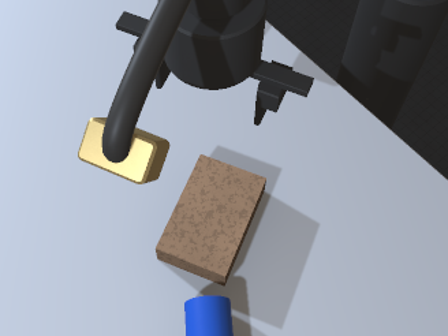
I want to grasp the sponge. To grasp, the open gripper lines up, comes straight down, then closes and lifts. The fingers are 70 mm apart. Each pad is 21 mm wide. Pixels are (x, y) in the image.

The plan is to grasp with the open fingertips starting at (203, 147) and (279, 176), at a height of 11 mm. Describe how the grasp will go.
The fingers miss it, and close on air.
